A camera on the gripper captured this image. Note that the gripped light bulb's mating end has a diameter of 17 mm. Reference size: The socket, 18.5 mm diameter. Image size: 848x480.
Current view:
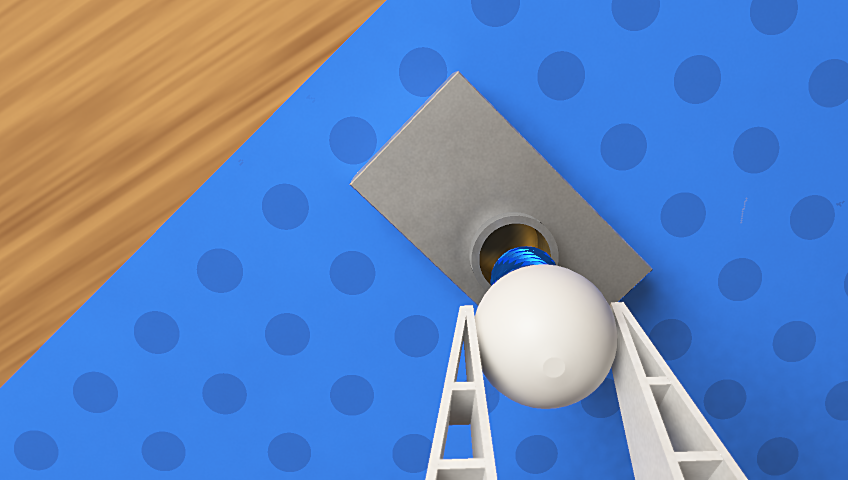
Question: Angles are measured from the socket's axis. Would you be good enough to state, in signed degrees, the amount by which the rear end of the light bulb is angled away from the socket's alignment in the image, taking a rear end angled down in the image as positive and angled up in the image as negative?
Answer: +4°
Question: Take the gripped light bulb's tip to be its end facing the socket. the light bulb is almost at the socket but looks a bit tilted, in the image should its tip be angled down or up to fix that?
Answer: its tip should be angled down.
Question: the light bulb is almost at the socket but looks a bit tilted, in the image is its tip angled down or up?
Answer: its tip is angled up.
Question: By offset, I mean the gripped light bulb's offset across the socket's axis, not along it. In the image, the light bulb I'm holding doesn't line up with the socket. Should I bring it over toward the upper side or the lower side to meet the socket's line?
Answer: upper
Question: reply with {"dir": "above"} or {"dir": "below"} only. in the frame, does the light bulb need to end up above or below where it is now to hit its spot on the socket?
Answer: {"dir": "above"}
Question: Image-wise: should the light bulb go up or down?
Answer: Up
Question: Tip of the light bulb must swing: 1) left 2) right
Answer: 1
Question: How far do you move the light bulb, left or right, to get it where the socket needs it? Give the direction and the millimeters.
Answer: 1.0 mm left
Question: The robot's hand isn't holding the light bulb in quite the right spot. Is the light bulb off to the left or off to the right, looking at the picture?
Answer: It's off to the right.
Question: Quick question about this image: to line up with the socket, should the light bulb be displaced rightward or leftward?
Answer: It should be displaced leftward.
